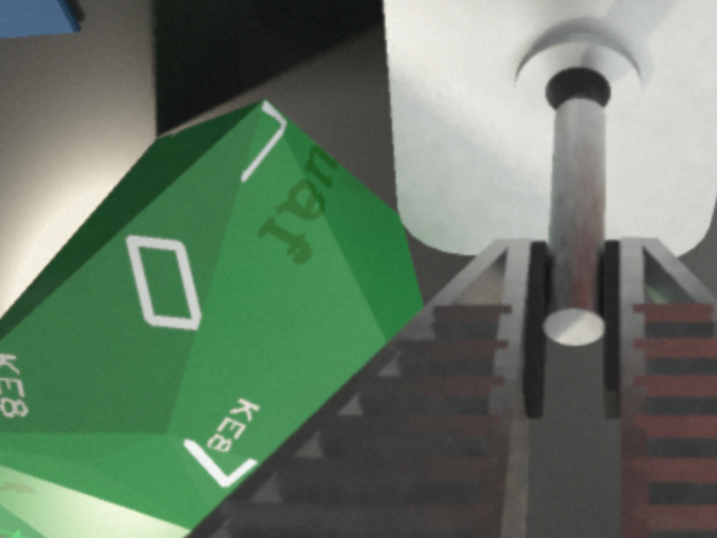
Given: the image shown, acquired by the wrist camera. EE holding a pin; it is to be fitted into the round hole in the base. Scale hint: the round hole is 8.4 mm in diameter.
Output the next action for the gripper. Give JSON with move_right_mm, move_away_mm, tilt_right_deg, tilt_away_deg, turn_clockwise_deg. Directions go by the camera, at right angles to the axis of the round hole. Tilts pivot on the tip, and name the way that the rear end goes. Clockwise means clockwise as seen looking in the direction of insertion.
{"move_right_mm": -0.4, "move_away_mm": -0.6, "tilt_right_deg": 1, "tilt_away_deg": -1, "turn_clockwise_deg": 0}
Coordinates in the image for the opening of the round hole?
(578, 92)
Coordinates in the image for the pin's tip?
(580, 97)
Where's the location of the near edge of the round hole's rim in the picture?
(578, 66)
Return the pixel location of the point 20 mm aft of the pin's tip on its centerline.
(577, 214)
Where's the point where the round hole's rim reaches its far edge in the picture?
(578, 117)
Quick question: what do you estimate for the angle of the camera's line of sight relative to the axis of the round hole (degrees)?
41
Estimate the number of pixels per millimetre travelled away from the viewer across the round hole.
6.1
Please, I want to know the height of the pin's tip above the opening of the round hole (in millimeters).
0.2
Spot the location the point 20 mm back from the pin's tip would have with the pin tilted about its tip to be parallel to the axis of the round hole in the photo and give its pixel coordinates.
(580, 213)
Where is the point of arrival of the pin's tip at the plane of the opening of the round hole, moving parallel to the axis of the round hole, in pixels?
(580, 96)
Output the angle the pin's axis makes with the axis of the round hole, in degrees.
1
